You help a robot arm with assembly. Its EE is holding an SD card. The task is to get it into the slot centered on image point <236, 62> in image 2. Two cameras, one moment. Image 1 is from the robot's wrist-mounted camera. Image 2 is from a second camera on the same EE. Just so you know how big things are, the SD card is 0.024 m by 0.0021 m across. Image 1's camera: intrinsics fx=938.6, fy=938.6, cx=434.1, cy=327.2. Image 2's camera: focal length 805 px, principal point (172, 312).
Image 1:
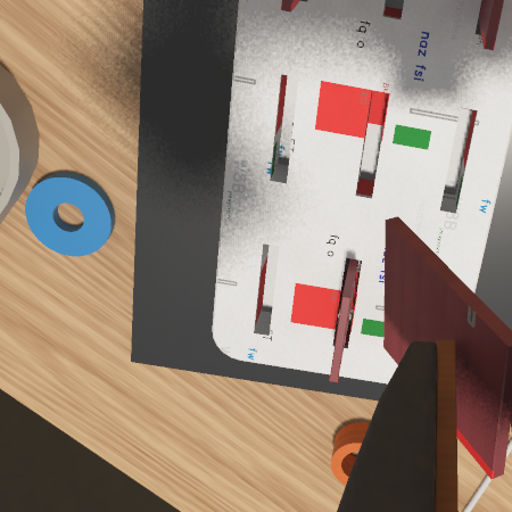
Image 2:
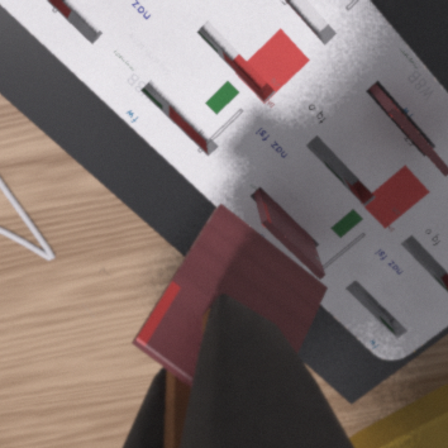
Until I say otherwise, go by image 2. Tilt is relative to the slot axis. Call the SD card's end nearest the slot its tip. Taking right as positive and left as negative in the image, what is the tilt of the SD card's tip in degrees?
31°
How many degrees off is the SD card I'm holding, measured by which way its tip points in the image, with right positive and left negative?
31°
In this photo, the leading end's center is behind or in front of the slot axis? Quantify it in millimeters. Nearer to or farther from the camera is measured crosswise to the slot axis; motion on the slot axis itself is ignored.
10.0 mm behind
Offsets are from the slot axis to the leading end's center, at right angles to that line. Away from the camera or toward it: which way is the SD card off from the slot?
away
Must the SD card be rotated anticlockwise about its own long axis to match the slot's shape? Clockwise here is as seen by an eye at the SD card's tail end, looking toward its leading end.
No
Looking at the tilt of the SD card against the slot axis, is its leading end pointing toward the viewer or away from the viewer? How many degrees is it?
12 deg toward
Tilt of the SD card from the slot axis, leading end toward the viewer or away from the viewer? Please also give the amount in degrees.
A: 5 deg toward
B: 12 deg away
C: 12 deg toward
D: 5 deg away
C
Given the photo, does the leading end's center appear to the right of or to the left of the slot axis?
Left
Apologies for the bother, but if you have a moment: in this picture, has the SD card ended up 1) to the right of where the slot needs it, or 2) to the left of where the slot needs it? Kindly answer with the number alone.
2
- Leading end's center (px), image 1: (389, 284)
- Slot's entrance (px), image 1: (371, 146)
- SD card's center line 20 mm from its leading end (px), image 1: (458, 361)
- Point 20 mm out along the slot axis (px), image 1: (365, 174)
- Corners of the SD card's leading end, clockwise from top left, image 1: (384, 219), (397, 215), (394, 343), (383, 346)
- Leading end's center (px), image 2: (272, 247)
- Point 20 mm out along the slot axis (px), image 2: (243, 83)
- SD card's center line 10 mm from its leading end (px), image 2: (250, 287)
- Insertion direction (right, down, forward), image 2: [-0.01, -0.51, 0.86]
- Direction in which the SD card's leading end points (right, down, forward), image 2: [0.43, -0.71, 0.56]
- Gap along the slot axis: 87.6 mm
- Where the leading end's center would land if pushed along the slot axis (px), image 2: (235, 102)
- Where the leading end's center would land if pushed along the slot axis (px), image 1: (408, 121)
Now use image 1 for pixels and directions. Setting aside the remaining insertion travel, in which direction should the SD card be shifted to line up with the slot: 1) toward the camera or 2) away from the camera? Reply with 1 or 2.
2
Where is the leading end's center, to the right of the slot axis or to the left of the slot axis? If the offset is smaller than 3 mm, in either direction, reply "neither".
Right
